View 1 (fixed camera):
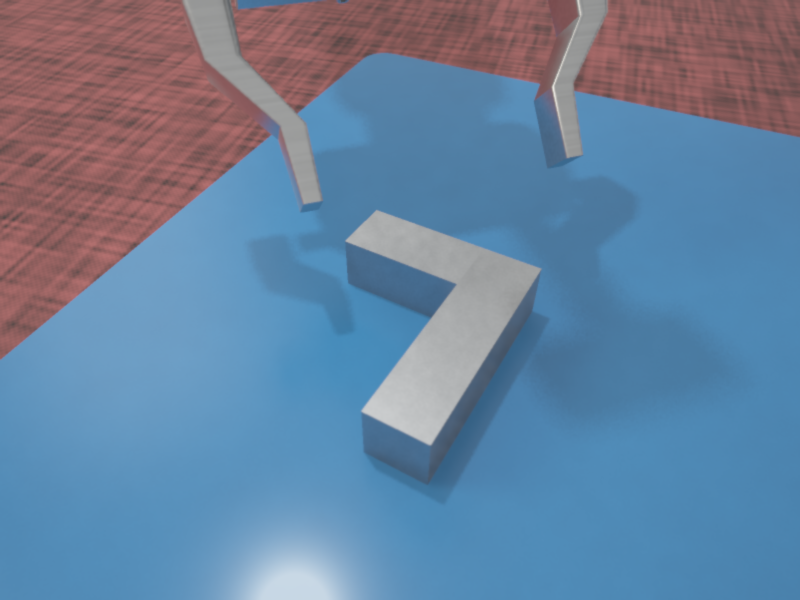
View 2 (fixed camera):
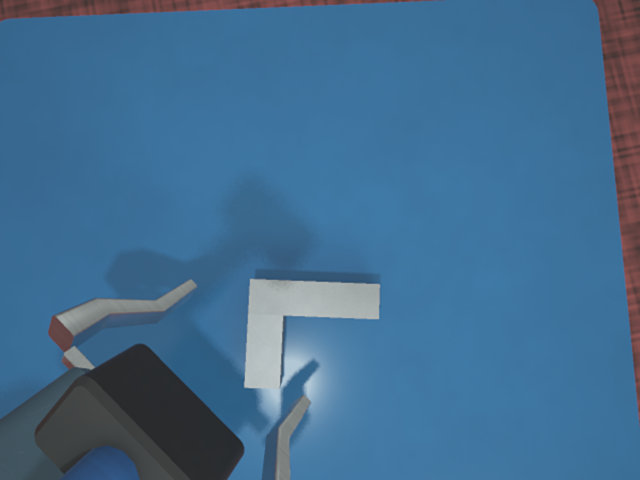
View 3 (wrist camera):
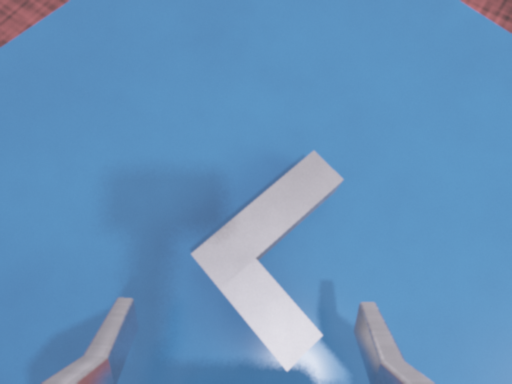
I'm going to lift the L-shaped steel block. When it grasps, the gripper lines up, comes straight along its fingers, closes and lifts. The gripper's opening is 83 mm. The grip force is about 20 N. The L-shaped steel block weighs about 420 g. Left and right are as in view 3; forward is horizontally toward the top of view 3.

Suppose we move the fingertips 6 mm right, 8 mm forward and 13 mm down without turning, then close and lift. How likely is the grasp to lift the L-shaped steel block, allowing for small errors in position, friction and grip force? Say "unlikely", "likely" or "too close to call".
unlikely

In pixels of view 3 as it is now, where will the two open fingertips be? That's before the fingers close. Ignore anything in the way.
(162, 293) and (360, 297)

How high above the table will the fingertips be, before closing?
30 mm

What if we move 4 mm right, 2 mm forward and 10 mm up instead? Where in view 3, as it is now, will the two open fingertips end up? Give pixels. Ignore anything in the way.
(138, 309) and (375, 313)

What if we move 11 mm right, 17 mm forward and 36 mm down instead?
(185, 276) and (354, 279)
